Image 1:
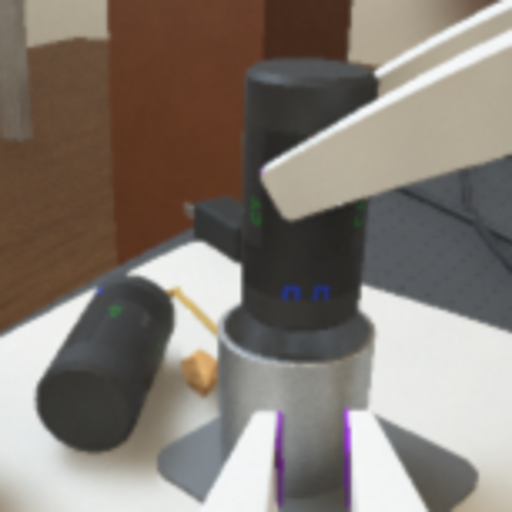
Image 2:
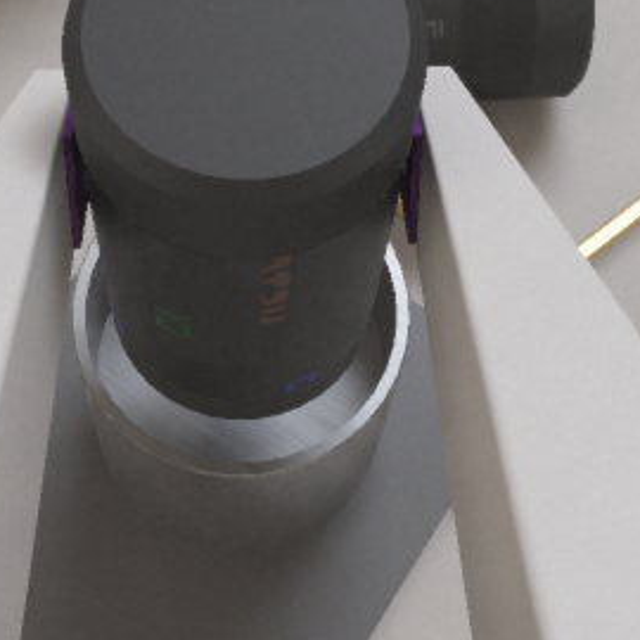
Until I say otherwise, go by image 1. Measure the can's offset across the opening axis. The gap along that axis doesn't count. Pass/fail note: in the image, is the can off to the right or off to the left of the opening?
Off to the right
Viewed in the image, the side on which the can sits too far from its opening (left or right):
Right
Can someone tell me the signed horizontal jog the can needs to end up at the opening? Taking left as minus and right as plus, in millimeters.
-1 mm
